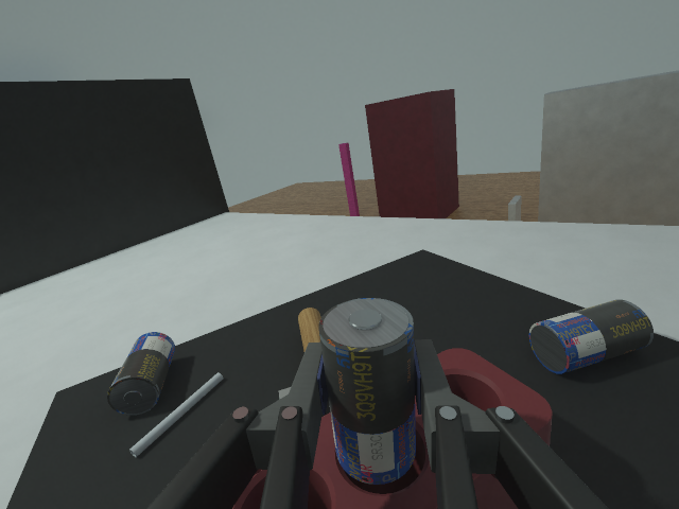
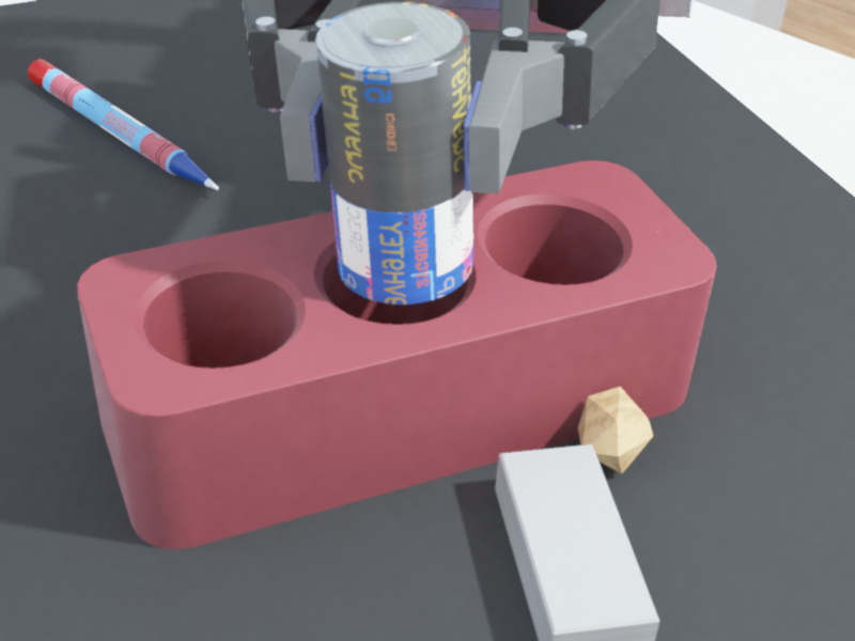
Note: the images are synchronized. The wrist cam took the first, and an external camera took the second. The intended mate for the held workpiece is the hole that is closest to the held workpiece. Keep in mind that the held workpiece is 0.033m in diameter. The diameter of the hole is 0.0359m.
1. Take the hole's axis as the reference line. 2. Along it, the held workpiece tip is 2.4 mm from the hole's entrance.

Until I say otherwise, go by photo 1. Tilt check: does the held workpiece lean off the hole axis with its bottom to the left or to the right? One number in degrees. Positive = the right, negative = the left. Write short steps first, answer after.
Bottom at [375, 445]
50 mm back along its center line: [367, 346]
If it were straight, that would be at [357, 347]
The difference has a component of 9.9 px to the right
At about 2.76 px/mm, that's 9.9 / 2.76 = 3.6 mm
Its rear end leans asin(3.6 / 50) = 4° that way, so its bottom points to the left
Answer: -4

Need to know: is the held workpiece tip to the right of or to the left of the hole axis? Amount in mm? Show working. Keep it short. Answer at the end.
Bottom at [375, 445], hole at [381, 446]
Gap along the axis ≈ 2.4 mm
Pushed straight in, it lands at [376, 449]
Its miss has a component of 5.9 px to the left
Scale that way ≈ 2.38 px/mm
Offset = 5.9 / 2.38 = 2.5 mm
Answer: 2.5 mm left

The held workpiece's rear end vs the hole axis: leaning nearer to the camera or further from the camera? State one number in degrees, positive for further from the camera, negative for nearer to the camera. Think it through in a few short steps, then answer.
Bottom at [375, 445]
50 mm back along its center line: [367, 346]
If it were straight, that would be at [357, 347]
The difference has a component of 0.6 px nearer to the camera
At about 1.73 px/mm, that's 0.6 / 1.73 = 0.3 mm
Its rear end leans asin(0.3 / 50) = 0° that way
Answer: 0
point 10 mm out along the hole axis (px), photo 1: [378, 429]
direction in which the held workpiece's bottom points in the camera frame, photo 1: [0.10, 0.92, 0.37]
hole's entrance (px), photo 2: [395, 272]
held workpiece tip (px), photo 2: [405, 263]
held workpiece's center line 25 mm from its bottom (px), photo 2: [400, 177]
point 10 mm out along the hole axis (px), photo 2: [396, 239]
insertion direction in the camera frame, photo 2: [-0.04, 0.77, 0.64]
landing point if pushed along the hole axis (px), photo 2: [405, 271]
